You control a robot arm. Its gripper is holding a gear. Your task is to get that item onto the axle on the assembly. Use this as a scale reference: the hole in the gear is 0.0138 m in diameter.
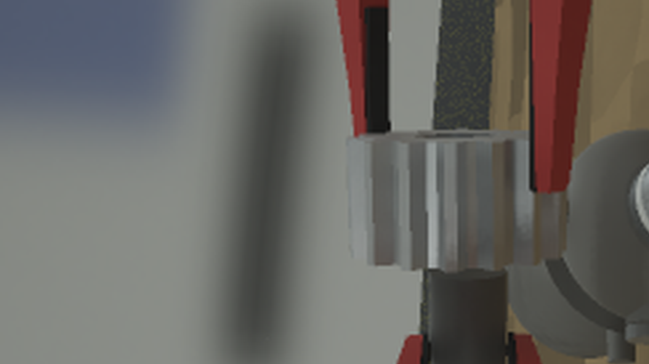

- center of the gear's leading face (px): (457, 249)
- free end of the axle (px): (468, 271)
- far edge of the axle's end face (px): (467, 263)
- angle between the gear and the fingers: 0°
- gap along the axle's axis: 4.2 mm
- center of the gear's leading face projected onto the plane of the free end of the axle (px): (458, 274)
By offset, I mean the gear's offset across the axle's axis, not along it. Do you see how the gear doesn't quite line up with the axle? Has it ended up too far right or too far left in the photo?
It's ended up too far left.
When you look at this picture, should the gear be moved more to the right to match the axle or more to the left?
right
